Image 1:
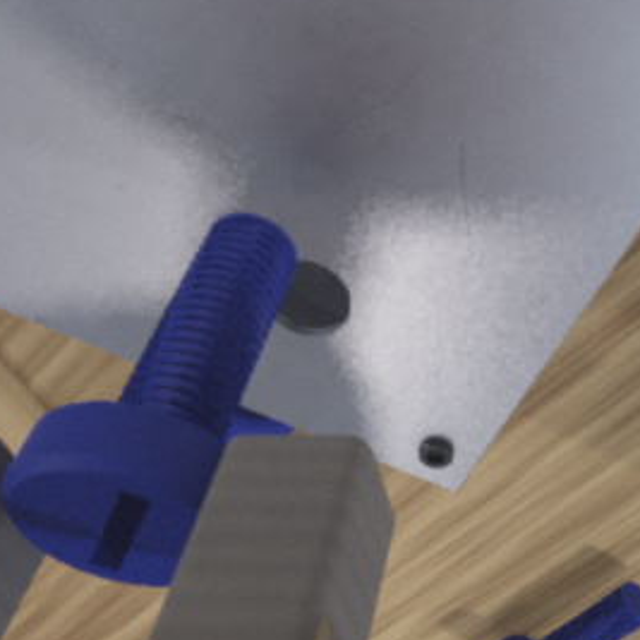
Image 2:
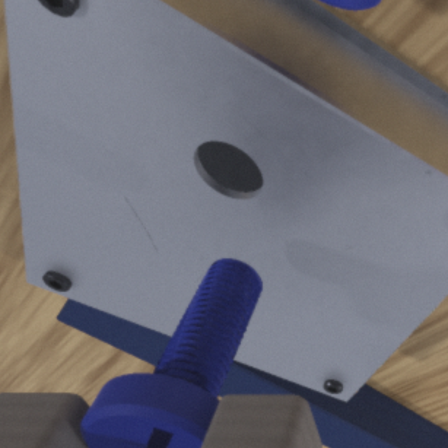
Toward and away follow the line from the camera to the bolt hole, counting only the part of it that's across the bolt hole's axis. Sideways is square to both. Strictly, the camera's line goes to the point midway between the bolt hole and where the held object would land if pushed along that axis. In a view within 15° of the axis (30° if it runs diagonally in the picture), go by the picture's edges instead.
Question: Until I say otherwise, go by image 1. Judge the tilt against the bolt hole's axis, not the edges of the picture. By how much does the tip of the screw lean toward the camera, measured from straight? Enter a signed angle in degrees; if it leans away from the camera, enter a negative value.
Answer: 10°

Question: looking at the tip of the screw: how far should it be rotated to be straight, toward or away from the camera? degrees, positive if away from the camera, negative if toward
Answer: +10°

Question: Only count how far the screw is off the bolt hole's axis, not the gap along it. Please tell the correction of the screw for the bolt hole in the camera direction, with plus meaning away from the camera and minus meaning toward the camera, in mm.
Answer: +9.4 mm

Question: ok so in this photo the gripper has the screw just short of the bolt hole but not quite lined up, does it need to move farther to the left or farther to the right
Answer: farther to the right

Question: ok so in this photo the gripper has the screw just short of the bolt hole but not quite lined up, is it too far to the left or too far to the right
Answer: too far to the left

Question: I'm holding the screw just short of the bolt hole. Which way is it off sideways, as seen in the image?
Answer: Left.
